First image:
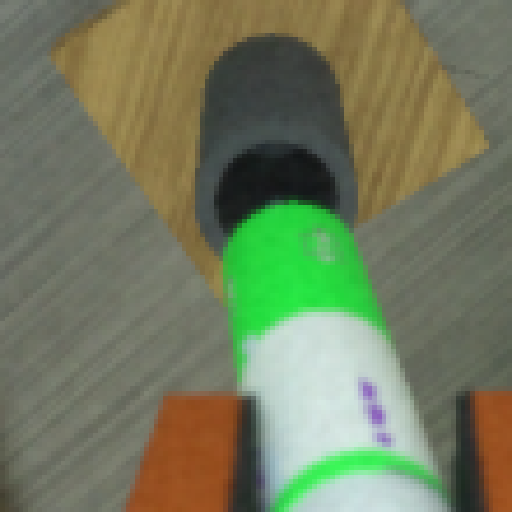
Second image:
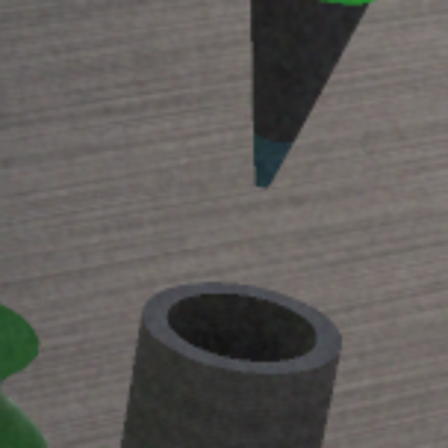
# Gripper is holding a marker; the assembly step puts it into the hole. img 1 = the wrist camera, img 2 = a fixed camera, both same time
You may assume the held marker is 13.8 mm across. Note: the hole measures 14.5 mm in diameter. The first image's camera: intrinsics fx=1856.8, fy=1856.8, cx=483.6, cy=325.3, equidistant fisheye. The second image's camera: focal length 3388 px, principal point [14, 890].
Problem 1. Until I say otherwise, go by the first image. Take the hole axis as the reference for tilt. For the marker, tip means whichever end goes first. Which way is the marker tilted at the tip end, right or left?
Left
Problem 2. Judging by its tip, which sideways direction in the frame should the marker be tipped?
Right
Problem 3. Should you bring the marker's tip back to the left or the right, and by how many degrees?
The right, 4°
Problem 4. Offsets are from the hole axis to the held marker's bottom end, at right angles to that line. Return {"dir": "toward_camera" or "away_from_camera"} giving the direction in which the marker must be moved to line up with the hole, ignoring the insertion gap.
{"dir": "away_from_camera"}
